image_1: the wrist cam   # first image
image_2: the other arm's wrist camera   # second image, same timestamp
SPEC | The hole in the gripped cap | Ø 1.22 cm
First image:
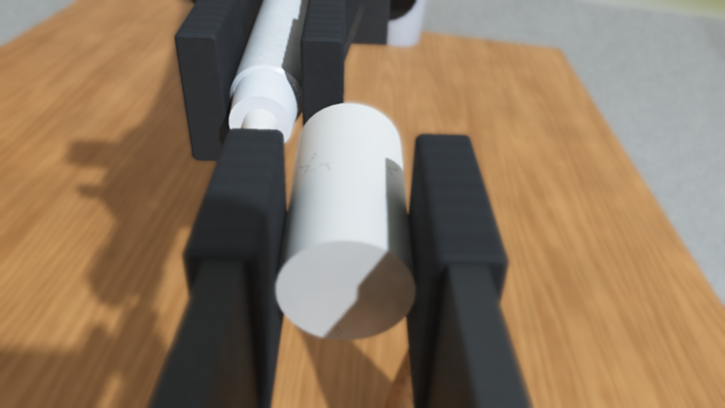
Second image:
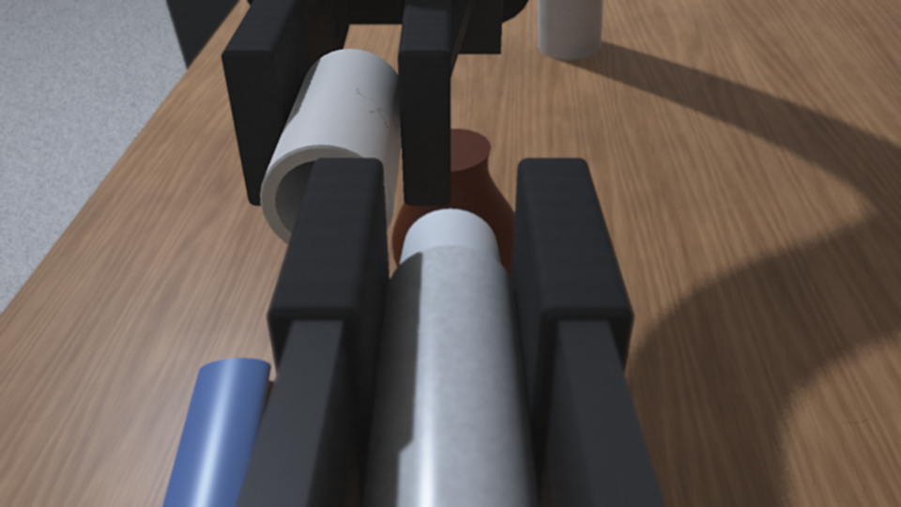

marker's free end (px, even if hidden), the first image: (256, 141)
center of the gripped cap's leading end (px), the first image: (349, 148)
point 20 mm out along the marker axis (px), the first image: (235, 220)
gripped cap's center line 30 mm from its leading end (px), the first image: (345, 285)
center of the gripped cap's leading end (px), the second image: (326, 205)
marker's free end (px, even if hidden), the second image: (450, 222)
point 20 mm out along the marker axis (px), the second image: (450, 144)
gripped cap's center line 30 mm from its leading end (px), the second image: (353, 102)
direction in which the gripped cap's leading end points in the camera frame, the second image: [0.00, 0.57, -0.82]
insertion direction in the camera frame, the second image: [0.00, 0.57, -0.82]
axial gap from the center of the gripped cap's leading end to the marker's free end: 2.4 mm
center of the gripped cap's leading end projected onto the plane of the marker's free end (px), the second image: (324, 216)
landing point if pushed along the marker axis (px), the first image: (349, 140)
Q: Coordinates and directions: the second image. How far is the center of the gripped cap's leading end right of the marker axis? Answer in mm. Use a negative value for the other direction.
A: -14.6
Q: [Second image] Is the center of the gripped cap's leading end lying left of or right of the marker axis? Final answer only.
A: left
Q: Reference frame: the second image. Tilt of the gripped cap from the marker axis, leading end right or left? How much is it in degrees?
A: 0°
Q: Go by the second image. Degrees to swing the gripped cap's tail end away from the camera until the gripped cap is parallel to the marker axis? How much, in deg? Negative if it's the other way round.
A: 0
